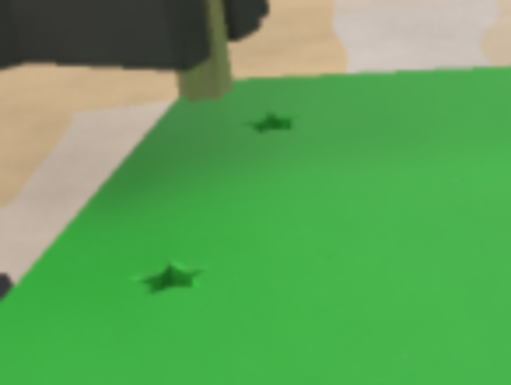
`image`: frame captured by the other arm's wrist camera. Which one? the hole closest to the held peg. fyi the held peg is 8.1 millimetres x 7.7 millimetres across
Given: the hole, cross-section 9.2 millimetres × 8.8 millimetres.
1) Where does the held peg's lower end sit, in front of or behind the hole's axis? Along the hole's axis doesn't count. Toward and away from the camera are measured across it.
In front
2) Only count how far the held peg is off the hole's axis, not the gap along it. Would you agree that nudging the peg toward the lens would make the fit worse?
Yes
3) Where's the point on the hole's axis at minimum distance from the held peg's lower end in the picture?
(262, 55)
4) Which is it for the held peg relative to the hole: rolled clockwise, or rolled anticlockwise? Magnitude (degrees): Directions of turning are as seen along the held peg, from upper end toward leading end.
Hard to tell from this view: probably between 22° clockwise and 8° anticlockwise. A closer look or another angle would help.
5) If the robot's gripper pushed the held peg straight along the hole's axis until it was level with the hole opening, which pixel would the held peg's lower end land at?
(218, 166)
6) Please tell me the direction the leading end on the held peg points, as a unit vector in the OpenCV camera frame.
[0.08, 0.90, 0.42]
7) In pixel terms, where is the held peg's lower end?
(206, 94)
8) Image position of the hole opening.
(271, 122)
